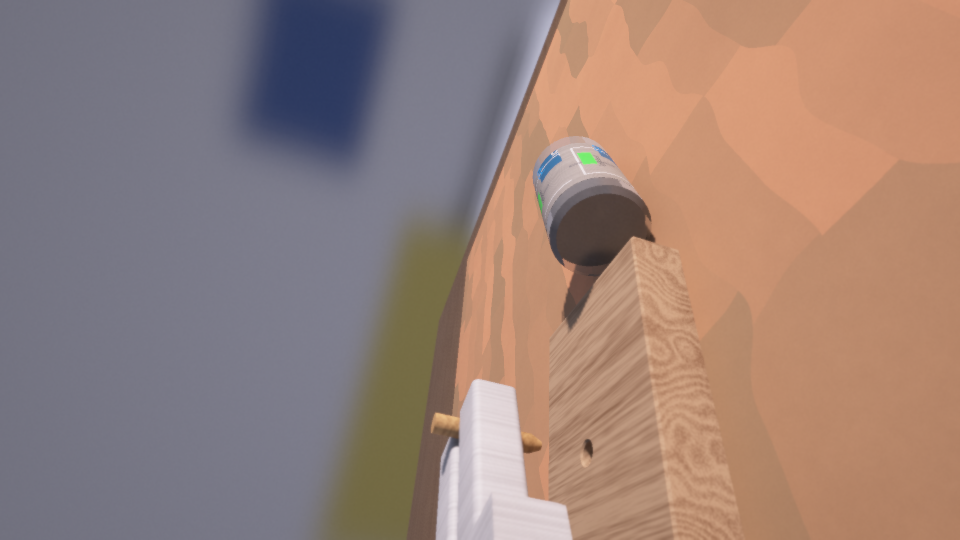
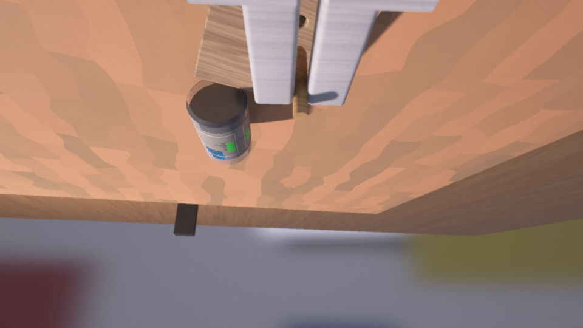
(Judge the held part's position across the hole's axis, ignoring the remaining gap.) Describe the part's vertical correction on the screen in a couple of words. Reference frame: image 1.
Move it up
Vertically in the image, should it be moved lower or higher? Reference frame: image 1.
Higher
